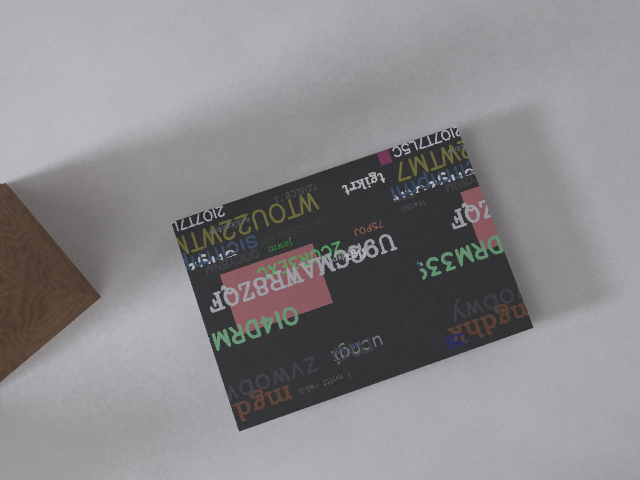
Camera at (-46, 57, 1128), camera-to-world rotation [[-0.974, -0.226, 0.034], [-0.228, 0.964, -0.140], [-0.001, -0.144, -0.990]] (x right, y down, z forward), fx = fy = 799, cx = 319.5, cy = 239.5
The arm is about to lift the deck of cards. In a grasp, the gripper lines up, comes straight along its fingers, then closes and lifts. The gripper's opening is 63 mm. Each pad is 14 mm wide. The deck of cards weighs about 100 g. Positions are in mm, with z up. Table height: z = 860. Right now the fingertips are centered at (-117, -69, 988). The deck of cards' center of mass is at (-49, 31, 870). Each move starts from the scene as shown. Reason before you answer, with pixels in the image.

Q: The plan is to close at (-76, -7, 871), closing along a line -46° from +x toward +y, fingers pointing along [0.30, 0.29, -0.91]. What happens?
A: Open fingertips: (402, 105) and (505, 266)
Their height above the table: 11 mm
Way in: a finger hits the deck of cards at (509, 266).
Answer: A finger hits the deck of cards on the way in.

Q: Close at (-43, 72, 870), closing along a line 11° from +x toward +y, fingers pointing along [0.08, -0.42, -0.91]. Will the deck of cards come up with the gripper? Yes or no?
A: Open fingertips: (201, 394) and (399, 402)
Their height above the table: 10 mm
Way in: clear.
The fingers overlap it by 13 mm from their tips.
They meet a corner or a slope.
That's too steep for friction to hold.
Answer: No
